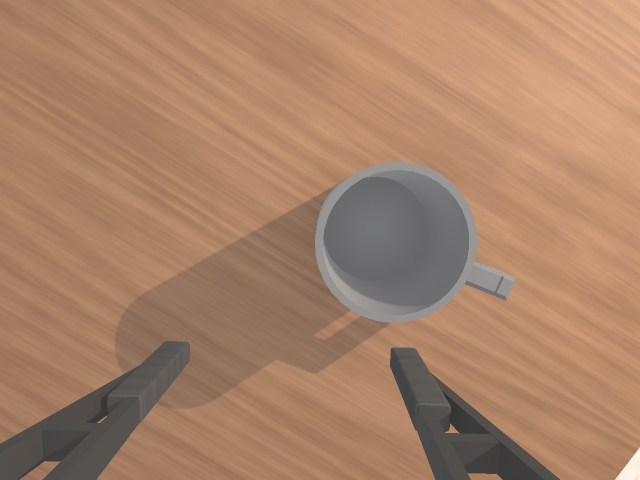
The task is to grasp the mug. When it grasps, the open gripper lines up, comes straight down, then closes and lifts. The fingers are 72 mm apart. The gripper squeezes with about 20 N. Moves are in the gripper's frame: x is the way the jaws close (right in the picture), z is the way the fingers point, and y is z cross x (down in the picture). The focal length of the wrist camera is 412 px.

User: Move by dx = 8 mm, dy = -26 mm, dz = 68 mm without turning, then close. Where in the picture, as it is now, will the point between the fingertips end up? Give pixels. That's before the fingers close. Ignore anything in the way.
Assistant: (316, 254)

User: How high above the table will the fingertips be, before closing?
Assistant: 50 mm

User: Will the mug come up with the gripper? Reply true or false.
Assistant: true
